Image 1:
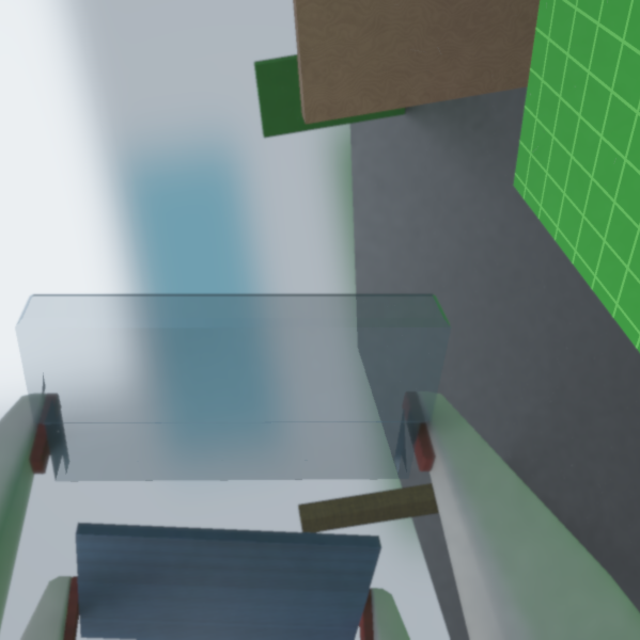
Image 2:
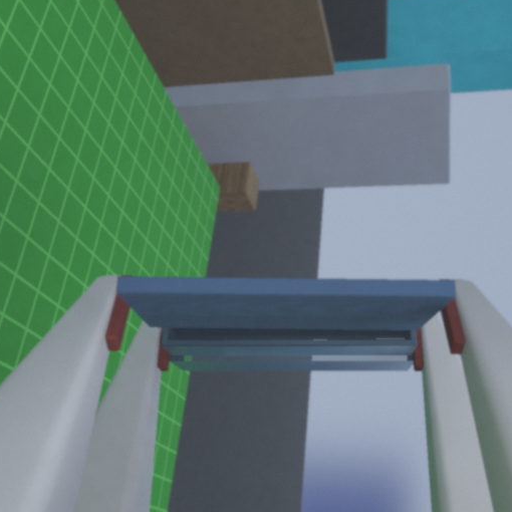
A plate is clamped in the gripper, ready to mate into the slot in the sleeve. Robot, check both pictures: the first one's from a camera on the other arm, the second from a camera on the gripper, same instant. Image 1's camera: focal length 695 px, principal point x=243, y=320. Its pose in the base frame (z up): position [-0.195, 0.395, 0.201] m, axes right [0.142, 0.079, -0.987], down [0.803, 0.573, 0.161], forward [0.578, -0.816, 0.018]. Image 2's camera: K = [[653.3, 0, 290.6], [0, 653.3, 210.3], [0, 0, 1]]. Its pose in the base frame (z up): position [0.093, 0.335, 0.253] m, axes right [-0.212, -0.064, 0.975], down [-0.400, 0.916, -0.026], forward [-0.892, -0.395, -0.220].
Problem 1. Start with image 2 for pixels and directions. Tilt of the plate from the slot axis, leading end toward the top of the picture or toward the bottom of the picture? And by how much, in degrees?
Up, 1 deg
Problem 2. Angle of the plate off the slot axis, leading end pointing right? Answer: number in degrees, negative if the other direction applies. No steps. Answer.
-4
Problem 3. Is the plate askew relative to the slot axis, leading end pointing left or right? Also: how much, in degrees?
Left, 4 deg
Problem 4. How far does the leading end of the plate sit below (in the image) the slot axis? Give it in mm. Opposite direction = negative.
1.2
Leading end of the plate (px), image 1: x=230, y=534
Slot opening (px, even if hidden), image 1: x=233, y=468
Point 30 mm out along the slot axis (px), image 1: x=232, y=560
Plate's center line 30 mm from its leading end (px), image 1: x=220, y=617
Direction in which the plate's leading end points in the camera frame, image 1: [0.09, -0.84, -0.53]
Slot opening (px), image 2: x=287, y=332
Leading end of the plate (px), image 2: x=284, y=322
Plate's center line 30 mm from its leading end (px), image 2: x=286, y=295
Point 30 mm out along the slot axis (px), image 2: x=280, y=308
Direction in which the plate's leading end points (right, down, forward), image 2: [-0.02, 0.35, 0.94]
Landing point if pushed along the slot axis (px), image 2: x=289, y=336
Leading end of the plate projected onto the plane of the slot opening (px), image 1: x=231, y=472
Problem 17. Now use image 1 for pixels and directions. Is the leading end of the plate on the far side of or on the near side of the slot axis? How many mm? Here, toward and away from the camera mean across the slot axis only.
Near side, 1.2 mm
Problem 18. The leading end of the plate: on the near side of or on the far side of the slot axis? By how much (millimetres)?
Near side, 1.2 mm
